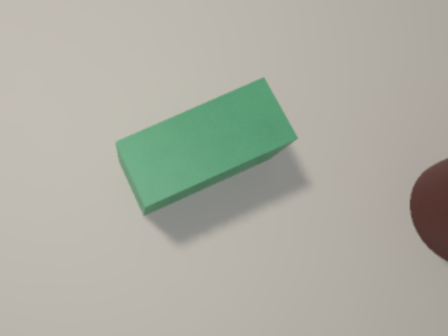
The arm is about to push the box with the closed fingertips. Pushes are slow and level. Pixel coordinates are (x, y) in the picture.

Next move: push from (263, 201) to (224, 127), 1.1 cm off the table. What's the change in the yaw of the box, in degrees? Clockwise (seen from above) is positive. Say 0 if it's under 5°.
-30
